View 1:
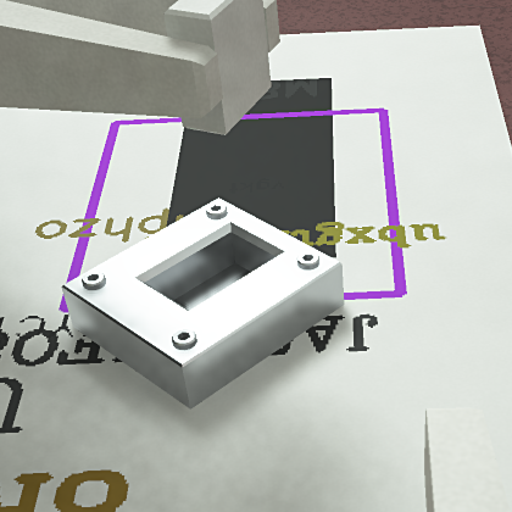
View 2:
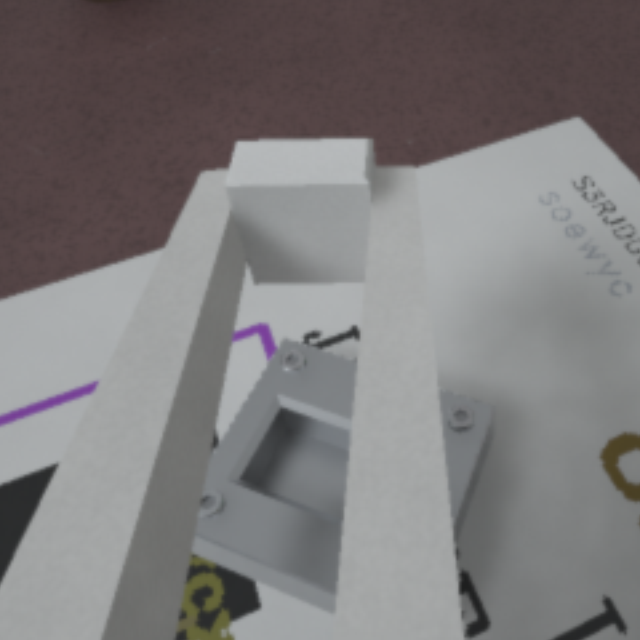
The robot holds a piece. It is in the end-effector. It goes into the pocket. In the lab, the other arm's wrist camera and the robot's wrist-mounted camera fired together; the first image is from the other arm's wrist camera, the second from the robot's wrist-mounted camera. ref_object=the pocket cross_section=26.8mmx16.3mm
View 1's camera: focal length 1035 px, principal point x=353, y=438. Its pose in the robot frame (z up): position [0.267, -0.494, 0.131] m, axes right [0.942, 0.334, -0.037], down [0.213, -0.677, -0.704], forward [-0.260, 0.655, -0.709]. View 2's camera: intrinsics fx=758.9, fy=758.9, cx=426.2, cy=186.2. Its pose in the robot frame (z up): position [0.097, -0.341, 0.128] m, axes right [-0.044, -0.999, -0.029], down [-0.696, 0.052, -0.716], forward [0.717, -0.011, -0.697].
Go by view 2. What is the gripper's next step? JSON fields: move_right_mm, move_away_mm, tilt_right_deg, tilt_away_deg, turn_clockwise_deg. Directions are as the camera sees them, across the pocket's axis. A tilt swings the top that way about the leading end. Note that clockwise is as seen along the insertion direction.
{"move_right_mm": -7.7, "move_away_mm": -10.9, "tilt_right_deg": 0, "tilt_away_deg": 0, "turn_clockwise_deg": 21}
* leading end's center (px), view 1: x=228, y=109
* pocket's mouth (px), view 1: x=210, y=264
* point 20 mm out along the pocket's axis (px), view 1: x=198, y=189
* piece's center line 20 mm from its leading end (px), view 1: x=215, y=7
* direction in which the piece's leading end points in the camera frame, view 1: [0.04, 0.70, 0.71]
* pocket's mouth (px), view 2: x=320, y=460
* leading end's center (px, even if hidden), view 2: x=320, y=263
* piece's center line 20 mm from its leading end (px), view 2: x=303, y=174
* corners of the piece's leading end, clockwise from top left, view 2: x=267, y=245, x=379, y=243, x=376, y=281, x=259, y=283
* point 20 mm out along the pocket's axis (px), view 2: x=306, y=406
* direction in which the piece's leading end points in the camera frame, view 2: [0.03, 0.72, 0.70]
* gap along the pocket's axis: 42.9 mm
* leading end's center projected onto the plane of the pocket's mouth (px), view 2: x=347, y=400
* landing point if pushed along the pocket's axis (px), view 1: x=251, y=285
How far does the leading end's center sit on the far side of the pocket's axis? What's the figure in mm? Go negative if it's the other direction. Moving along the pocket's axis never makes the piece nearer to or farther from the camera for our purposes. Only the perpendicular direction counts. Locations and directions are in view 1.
-10.2
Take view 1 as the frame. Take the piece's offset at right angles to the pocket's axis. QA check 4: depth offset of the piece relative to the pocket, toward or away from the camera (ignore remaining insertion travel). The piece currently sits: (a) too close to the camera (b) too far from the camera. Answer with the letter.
a
